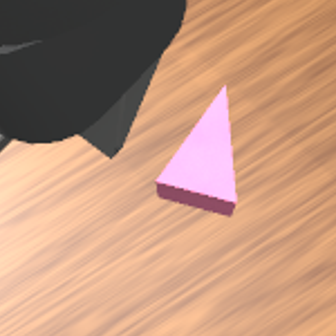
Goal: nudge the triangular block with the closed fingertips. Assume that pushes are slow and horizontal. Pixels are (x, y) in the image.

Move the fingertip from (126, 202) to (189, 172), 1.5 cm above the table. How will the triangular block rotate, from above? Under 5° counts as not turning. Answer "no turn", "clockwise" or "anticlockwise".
no turn
